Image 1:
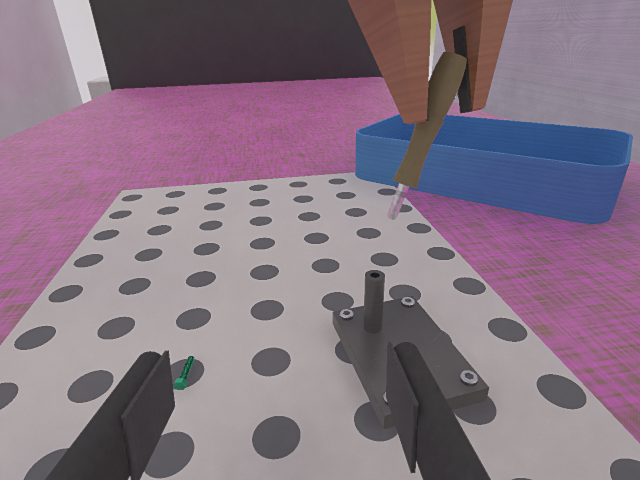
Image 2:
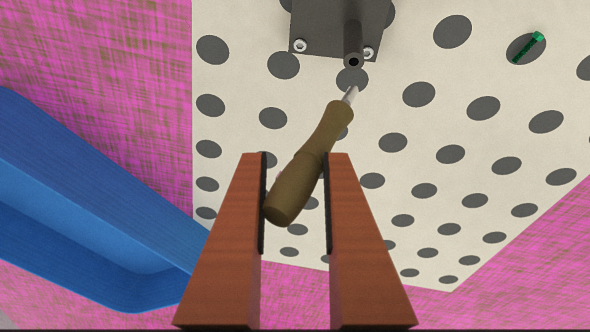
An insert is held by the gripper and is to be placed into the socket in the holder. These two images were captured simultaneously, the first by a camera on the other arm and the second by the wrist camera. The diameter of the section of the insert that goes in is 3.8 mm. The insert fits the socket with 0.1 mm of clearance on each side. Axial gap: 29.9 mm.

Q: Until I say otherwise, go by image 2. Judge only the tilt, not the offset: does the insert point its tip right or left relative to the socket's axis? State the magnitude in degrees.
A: 21° right
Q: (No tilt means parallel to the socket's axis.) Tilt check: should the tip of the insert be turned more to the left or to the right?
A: left
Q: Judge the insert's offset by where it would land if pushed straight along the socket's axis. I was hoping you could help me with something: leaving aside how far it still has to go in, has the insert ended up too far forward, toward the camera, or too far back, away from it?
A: forward
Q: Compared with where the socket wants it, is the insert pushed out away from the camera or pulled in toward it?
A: Pulled in
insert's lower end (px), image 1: [391, 218]
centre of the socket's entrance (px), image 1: [374, 275]
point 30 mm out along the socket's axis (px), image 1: [377, 210]
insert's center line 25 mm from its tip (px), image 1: [416, 154]
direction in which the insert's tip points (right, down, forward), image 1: [-0.30, 0.90, 0.31]
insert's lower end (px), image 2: [354, 88]
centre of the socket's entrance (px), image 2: [353, 61]
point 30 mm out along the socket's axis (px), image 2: [355, 107]
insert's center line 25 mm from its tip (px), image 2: [326, 133]
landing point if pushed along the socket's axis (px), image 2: [353, 43]
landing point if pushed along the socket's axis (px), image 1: [387, 284]
